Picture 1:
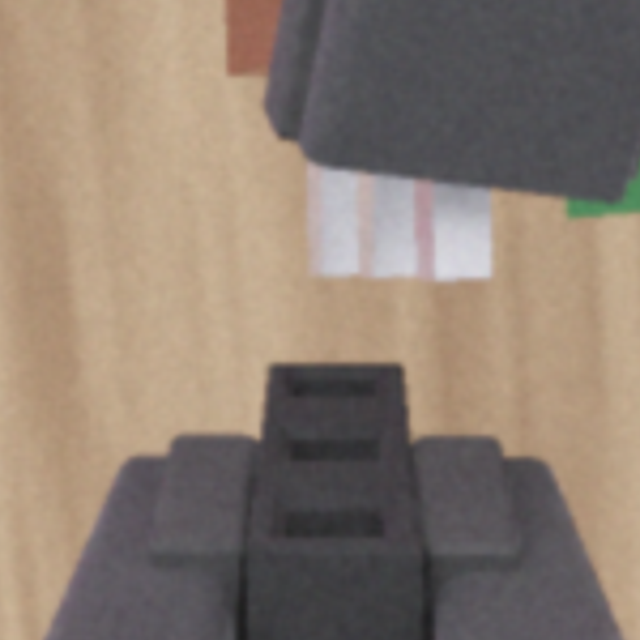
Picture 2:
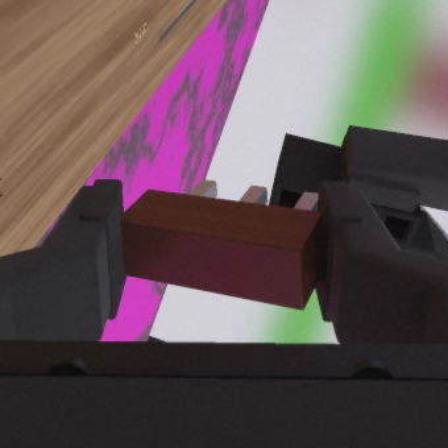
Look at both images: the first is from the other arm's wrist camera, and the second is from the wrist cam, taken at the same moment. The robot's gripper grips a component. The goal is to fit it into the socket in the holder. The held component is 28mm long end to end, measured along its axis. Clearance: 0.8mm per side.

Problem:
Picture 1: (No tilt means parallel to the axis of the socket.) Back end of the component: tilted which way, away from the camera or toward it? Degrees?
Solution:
Away from the camera, 14°
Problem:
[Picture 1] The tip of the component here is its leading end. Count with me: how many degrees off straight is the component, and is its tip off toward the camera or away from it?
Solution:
14 degrees, toward the camera.
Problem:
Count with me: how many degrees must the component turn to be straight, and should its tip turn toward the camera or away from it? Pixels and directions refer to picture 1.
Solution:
14 degrees, away from the camera.
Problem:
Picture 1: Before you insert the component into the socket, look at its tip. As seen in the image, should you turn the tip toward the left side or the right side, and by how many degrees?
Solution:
The left side, 2 degrees
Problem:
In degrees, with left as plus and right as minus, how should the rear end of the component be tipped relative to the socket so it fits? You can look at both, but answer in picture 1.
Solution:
-2°
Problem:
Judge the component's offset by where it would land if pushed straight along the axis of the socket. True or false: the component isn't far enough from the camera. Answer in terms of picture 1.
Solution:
False
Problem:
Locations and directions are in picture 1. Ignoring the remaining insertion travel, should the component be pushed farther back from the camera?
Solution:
No.
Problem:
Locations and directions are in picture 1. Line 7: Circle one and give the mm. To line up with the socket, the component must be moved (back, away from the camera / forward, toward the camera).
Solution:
Forward, toward the camera, 19.3 mm
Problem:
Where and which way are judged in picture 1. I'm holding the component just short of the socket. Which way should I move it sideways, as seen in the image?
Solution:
Left.
